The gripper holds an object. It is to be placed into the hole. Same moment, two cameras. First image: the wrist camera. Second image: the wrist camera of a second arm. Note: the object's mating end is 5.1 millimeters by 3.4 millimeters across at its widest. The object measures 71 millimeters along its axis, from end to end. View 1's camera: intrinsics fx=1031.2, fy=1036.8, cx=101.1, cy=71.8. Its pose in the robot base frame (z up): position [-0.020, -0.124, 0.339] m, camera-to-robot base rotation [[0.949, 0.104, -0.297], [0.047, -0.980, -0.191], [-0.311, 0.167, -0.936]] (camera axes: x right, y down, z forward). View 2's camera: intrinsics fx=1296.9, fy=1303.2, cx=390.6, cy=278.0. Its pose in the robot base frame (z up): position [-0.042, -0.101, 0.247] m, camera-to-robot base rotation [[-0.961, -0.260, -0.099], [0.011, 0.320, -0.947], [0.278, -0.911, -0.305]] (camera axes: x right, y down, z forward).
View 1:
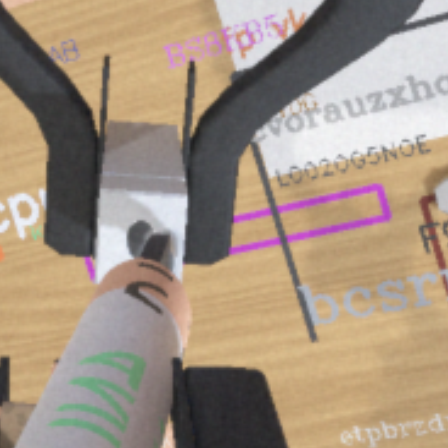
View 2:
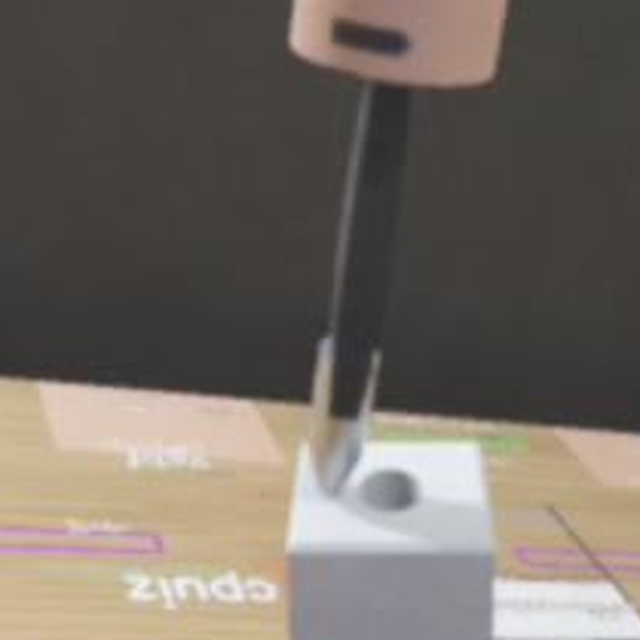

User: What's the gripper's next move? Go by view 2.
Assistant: Tilt the object's rear end 8 degrees left and 2 degrees away from the camera, pivoting on its leading end. Twist it 2 degrees clockwise, as seen from its rear end. Move the object 0.37 cm right. Then guide it straight in.
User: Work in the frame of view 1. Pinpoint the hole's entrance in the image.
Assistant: [140, 240]
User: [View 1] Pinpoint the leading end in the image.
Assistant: [168, 240]
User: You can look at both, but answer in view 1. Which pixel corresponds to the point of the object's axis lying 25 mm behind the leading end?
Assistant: [142, 310]
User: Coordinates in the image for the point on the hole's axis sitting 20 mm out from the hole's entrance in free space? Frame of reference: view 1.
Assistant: [140, 301]
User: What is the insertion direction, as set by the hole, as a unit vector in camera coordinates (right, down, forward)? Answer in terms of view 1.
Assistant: [0.04, -0.19, 0.98]
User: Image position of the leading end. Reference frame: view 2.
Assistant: [329, 487]
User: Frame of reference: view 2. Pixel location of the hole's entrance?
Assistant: [391, 488]
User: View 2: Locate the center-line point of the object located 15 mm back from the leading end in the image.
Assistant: [363, 255]
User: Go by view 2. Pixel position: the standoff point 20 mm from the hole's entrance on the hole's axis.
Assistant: [391, 167]
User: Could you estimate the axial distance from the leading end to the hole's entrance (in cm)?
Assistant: 0.03
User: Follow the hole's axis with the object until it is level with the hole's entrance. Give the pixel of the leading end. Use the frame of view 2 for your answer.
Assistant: [329, 491]
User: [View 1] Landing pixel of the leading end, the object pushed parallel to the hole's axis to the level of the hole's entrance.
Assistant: [168, 239]
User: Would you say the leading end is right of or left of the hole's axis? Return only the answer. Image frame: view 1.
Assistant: right
